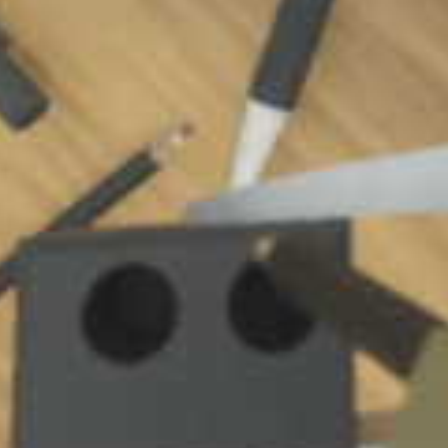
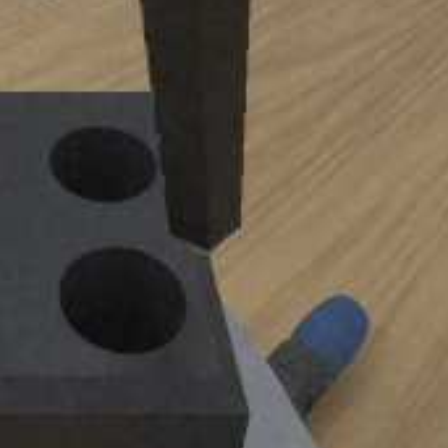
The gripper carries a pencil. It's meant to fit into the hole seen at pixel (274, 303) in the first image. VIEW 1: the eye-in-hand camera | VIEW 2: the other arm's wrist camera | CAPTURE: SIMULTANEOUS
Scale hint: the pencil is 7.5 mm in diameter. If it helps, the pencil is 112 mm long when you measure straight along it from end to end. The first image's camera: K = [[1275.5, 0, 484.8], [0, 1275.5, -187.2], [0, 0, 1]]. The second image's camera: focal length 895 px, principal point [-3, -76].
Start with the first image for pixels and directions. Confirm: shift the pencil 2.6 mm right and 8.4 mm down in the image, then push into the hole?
No. Swing the pencil's back end 23° left and 10° up in the image, pivoting on its leading end. Then make that move, and push it straight in.
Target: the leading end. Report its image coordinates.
[256, 241]
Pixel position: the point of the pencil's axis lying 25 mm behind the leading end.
[323, 285]
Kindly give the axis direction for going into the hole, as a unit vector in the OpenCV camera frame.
[-0.11, 0.28, 0.95]
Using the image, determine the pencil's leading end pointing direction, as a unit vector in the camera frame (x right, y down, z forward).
[-0.49, 0.08, 0.87]
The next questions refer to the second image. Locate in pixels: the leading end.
[203, 255]
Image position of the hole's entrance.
[122, 297]
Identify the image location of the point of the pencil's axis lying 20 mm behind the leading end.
[200, 178]
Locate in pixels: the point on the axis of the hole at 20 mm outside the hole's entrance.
[136, 153]
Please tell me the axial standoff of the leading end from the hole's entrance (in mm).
3.8
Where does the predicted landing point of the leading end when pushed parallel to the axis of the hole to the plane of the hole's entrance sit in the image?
[199, 280]
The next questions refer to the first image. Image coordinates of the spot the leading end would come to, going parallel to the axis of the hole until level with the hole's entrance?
[258, 240]
